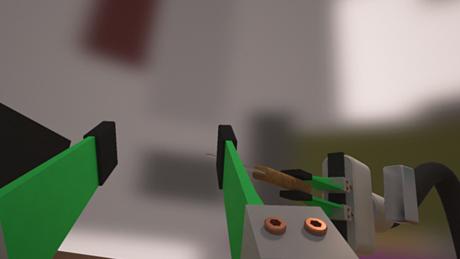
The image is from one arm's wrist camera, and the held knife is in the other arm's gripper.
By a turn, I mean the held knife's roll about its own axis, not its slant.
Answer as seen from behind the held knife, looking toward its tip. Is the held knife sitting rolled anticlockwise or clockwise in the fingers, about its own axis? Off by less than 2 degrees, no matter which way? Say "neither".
anticlockwise
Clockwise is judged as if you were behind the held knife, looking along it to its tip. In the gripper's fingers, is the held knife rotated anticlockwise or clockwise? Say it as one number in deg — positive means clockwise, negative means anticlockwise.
-11
